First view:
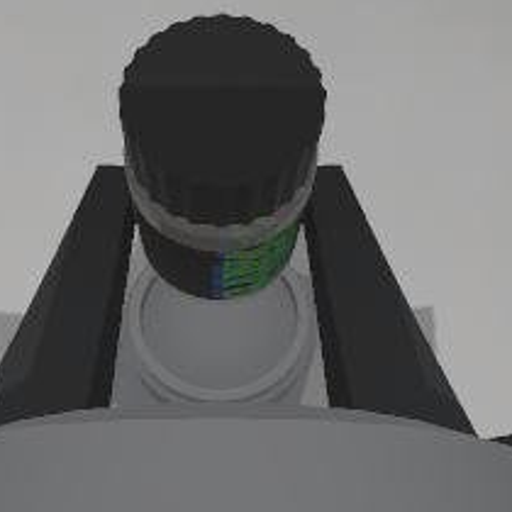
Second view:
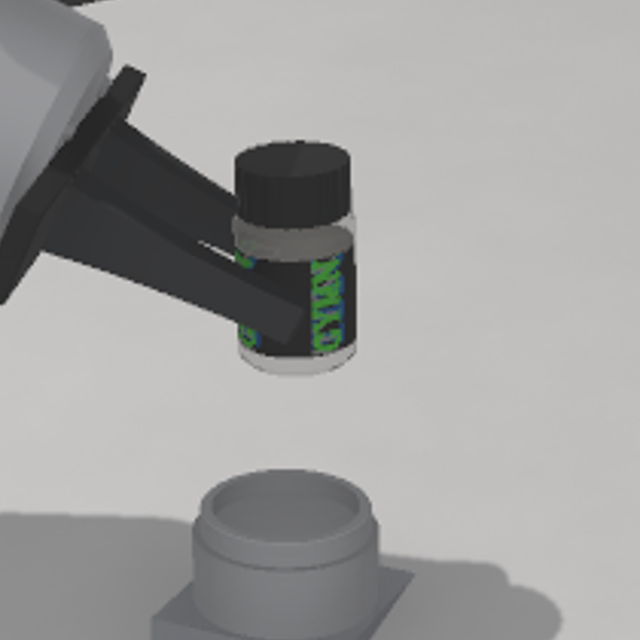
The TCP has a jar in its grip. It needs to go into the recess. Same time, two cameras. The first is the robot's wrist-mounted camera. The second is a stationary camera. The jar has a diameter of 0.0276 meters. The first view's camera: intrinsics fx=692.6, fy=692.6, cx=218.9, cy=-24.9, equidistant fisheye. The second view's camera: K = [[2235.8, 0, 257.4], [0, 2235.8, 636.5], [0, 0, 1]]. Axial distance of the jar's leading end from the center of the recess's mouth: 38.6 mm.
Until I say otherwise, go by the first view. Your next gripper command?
It's lined up and straight, so push it straight in.
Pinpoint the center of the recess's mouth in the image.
(218, 314)
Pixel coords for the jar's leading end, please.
(218, 237)
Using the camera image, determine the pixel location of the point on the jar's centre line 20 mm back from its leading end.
(219, 190)
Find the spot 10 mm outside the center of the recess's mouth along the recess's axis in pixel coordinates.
(218, 300)
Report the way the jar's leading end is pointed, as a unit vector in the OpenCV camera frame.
[-0.01, 0.69, 0.72]
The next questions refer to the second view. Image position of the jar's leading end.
(298, 356)
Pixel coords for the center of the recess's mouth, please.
(285, 504)
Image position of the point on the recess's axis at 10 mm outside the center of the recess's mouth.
(285, 467)
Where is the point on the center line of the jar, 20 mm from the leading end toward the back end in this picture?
(295, 275)
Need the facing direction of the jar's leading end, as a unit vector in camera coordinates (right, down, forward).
[0.04, 0.87, 0.50]
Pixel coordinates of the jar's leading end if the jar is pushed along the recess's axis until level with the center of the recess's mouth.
(297, 505)
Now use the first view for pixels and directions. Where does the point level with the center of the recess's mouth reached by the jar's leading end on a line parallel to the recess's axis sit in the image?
(218, 302)
